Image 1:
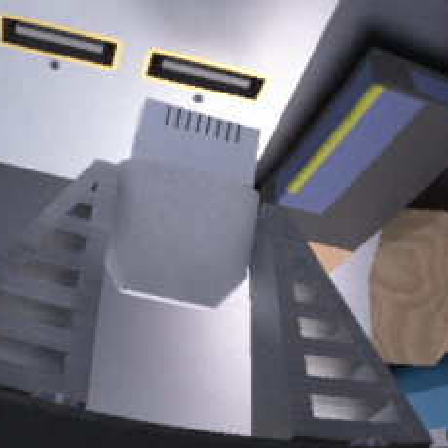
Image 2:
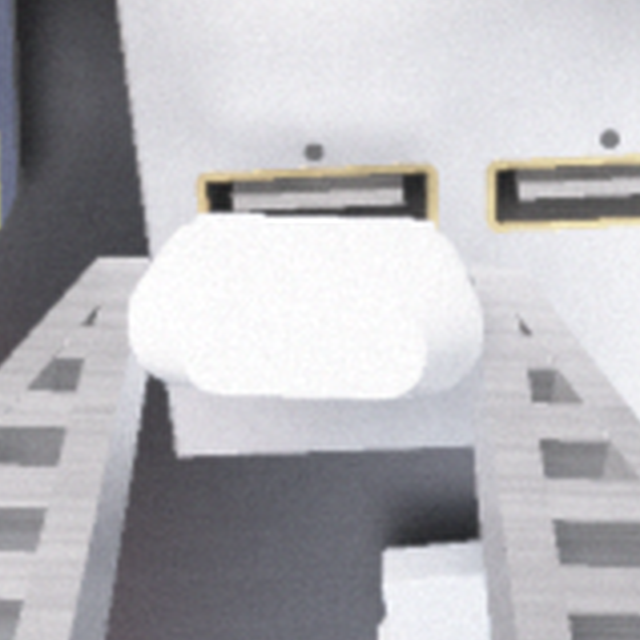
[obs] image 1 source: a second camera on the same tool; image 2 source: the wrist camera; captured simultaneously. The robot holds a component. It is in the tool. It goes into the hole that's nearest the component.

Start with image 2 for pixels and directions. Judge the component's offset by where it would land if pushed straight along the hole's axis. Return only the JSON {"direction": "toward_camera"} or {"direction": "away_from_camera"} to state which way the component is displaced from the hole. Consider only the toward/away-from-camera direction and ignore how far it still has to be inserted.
{"direction": "toward_camera"}

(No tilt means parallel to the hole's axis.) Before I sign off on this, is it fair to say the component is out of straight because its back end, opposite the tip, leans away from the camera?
No

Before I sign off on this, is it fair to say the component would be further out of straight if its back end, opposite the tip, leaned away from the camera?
No

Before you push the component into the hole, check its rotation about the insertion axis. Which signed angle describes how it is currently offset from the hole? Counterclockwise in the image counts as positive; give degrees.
-4°

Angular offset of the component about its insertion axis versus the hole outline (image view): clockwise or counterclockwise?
clockwise
